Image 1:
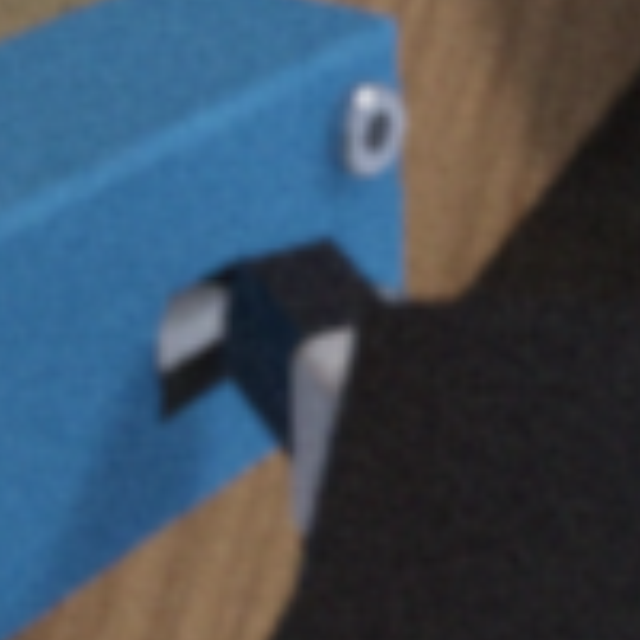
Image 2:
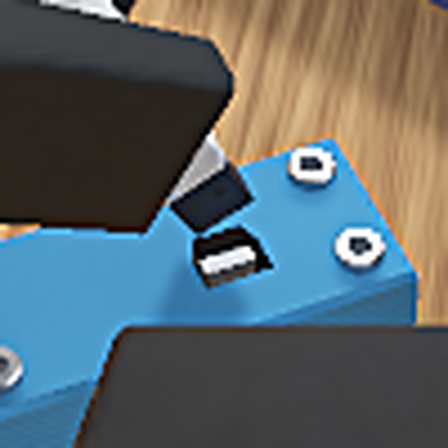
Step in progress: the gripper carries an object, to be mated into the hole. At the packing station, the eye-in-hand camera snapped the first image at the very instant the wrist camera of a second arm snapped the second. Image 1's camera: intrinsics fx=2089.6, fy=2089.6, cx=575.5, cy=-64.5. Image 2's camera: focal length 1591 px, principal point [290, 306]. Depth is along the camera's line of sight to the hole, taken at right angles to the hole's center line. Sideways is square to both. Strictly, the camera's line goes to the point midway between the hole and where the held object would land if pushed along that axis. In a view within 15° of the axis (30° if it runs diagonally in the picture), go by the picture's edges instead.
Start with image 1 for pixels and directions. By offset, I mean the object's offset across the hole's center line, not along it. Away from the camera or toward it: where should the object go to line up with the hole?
Away from it

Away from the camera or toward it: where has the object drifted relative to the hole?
Toward it

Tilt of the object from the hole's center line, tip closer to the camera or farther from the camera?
farther

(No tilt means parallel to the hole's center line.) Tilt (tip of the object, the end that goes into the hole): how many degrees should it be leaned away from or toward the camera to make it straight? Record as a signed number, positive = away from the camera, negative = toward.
-18°

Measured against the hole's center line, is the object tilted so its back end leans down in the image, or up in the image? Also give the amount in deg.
20° down

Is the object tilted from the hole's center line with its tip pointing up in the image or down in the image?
up
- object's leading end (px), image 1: [284, 298]
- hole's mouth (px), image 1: [207, 335]
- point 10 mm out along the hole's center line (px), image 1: [336, 383]
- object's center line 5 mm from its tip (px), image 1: [320, 342]
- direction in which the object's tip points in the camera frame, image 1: [-0.52, -0.37, 0.77]
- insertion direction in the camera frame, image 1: [-0.84, -0.18, 0.52]
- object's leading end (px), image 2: [215, 196]
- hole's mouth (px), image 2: [227, 255]
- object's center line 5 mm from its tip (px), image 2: [198, 178]
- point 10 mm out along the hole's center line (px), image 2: [225, 199]
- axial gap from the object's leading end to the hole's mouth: 6 mm
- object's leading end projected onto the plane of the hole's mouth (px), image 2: [217, 230]
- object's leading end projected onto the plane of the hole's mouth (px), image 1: [206, 271]
